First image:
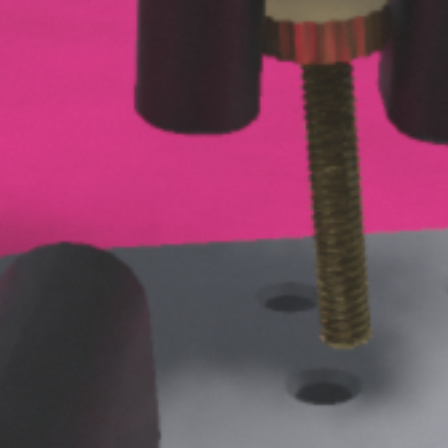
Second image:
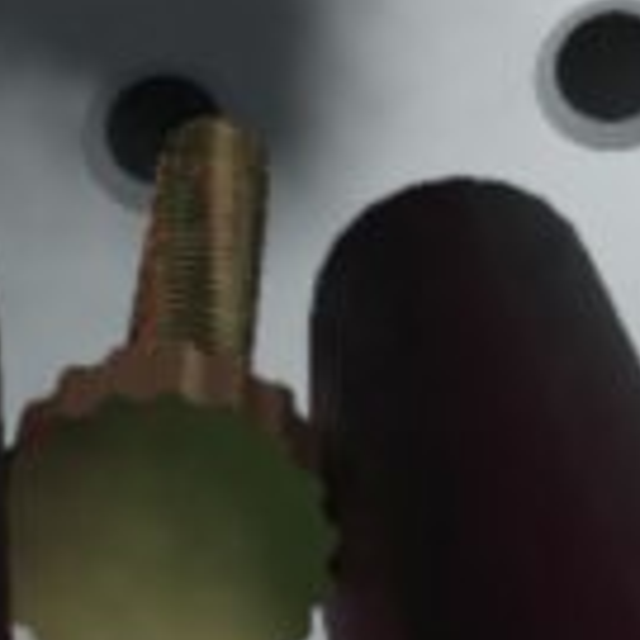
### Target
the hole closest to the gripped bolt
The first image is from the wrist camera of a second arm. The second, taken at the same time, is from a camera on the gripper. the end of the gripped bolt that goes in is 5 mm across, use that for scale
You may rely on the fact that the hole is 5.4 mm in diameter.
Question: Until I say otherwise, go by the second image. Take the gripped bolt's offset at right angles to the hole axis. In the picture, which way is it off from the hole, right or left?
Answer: right

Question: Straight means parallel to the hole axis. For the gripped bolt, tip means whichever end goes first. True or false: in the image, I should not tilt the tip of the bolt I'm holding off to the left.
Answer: False
